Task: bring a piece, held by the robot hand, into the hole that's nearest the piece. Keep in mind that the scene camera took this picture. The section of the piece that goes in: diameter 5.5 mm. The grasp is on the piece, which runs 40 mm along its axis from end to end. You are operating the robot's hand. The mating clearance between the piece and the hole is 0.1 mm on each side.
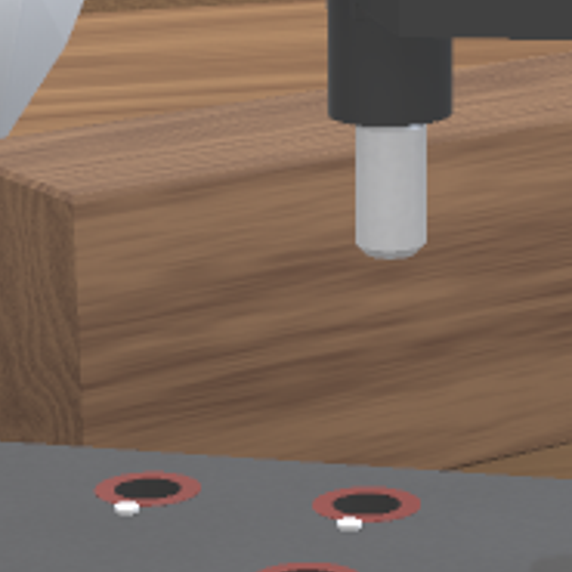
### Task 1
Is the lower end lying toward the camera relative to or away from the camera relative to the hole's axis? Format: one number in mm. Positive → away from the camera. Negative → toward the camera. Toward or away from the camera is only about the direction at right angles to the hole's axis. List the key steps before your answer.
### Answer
Lower end at (391, 252), hole at (366, 504)
Gap along the axis ≈ 21.6 mm
Pushed straight in, it lands at (391, 512)
Its miss has a component of 7.9 px toward the camera
Scale that way ≈ 3.96 px/mm
Offset = 7.9 / 3.96 = 2.0 mm
Answer: -2.0

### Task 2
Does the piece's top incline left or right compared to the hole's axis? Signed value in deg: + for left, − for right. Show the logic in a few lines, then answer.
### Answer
Lower end at (391, 252)
10 mm back along its center line: (390, 126)
If it were straight, that would be at (390, 126)
The difference has a component of 0.0 px left
At about 12.9 px/mm, that's 0.0 / 12.9 = 0.0 mm
Its top leans asin(0.0 / 10) = 0° that way
Answer: 0

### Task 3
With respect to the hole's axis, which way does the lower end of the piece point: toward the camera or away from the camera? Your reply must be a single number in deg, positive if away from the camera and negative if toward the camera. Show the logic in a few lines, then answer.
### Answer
Lower end at (391, 252)
10 mm back along its center line: (390, 126)
If it were straight, that would be at (390, 126)
The difference has a component of 0.0 px toward the camera
At about 2.73 px/mm, that's 0.0 / 2.73 = 0.0 mm
Its top leans asin(0.0 / 10) = 0° that way
Answer: 0
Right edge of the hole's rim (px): (401, 504)
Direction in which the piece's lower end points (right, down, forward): [0.03, 0.92, 0.40]
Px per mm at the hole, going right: 12.2
